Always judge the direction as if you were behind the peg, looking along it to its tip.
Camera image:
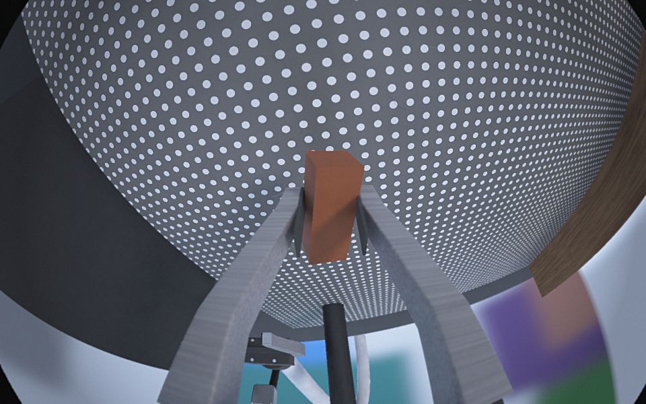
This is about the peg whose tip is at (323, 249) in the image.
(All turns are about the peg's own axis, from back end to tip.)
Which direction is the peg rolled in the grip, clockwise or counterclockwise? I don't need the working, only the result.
Counterclockwise
